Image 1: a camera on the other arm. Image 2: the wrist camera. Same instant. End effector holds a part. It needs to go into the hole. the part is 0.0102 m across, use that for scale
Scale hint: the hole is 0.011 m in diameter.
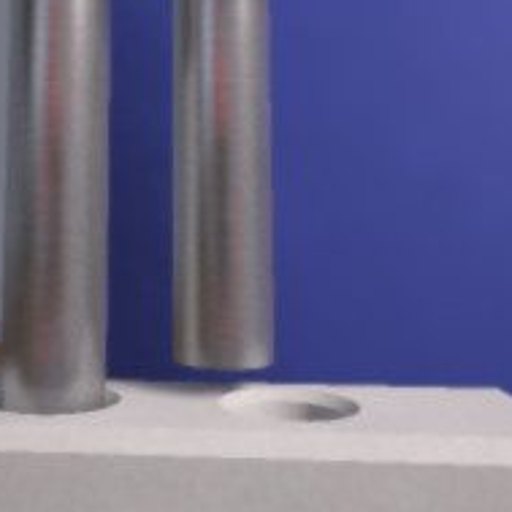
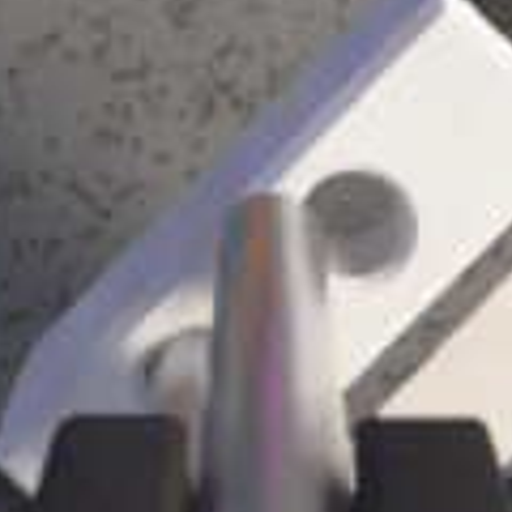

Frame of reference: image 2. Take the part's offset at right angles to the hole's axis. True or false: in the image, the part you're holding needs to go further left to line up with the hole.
False
